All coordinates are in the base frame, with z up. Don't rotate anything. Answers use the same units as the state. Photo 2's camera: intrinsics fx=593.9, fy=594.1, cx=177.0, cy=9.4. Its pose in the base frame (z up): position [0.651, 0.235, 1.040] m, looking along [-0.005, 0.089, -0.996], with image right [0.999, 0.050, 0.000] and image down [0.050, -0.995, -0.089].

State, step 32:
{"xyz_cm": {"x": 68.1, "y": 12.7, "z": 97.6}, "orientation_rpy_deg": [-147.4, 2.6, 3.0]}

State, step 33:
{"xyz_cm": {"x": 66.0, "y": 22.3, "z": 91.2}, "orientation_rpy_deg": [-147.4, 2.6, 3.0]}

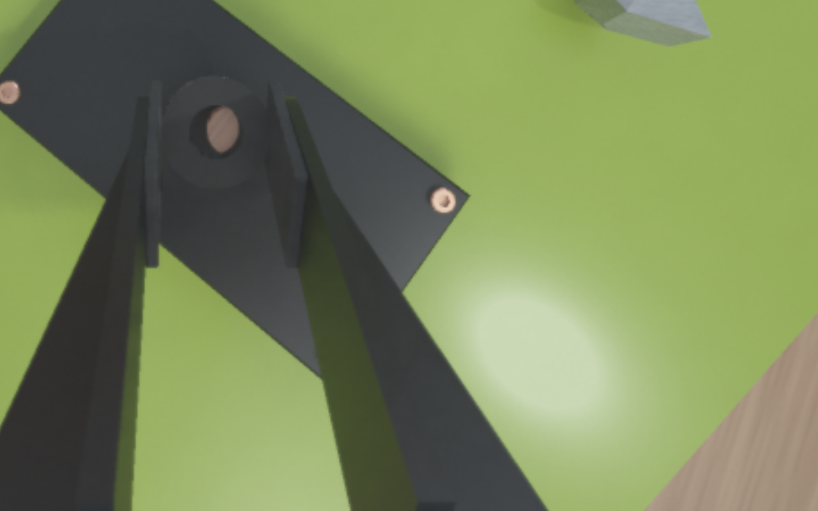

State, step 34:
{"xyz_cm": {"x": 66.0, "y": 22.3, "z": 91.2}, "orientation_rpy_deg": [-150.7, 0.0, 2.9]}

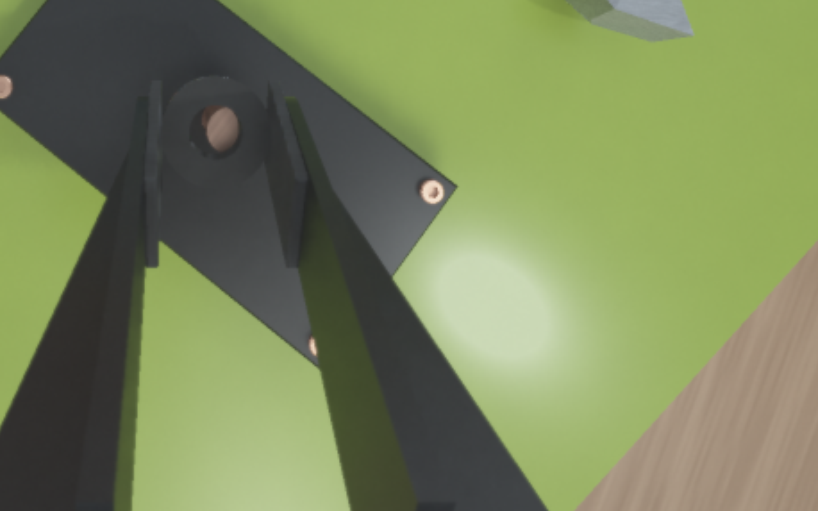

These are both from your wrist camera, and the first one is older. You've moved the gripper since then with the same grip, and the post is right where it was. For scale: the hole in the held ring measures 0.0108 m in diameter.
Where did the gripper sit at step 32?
{"x": 68.1, "y": 12.7, "z": 97.6}

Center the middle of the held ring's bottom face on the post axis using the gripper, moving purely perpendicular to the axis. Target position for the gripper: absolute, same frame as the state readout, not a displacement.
{"x": 66.4, "y": 22.2, "z": 91.2}
